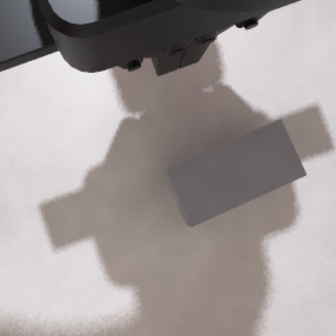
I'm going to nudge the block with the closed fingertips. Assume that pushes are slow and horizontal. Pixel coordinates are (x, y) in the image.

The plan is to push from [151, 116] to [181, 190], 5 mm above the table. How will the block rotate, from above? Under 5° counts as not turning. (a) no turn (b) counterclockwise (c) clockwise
b
